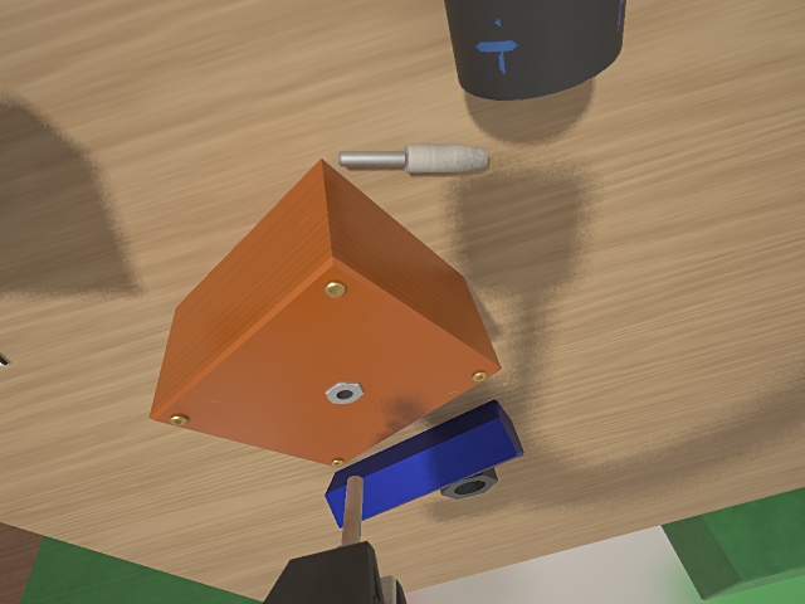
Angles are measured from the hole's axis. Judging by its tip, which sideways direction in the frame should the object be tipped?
Left
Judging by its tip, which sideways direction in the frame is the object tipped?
Right
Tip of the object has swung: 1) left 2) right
2
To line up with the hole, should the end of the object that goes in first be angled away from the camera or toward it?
toward
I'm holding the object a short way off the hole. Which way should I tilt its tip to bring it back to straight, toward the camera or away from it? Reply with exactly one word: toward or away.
toward
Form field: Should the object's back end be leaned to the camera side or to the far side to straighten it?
The back end should be leaned 15° to the far side.
